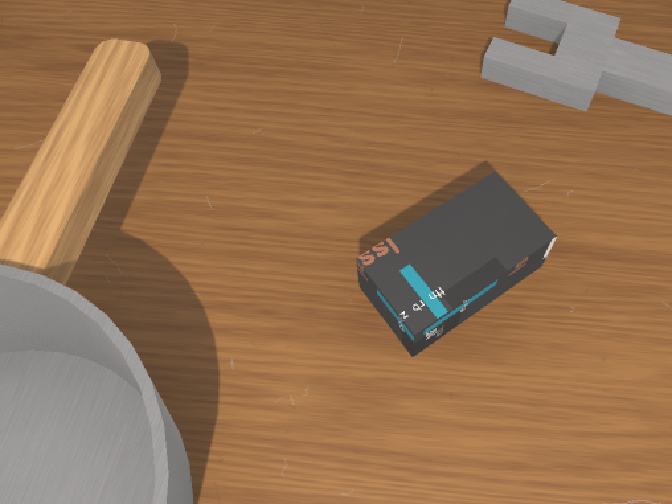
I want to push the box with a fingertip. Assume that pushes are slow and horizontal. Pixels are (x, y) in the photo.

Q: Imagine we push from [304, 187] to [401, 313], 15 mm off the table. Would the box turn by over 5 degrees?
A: Yes
